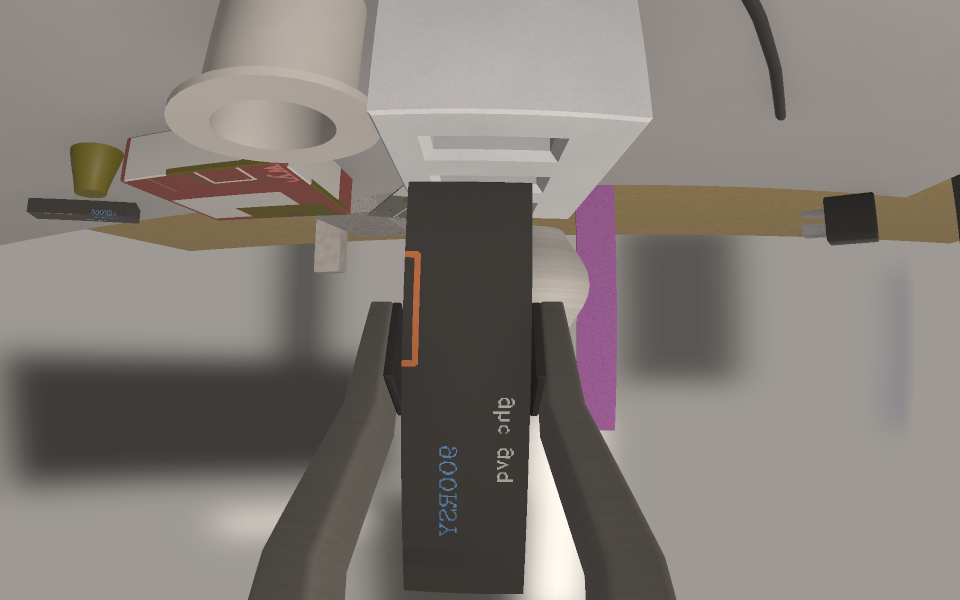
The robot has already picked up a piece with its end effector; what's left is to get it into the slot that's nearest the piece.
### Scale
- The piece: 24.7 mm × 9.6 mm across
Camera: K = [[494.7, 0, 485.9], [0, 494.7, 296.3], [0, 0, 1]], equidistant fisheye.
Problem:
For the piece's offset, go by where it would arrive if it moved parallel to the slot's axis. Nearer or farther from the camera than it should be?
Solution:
farther
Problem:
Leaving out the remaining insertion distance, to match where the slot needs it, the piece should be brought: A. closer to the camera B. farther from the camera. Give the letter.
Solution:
A
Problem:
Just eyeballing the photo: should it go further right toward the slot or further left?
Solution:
It should go further right.
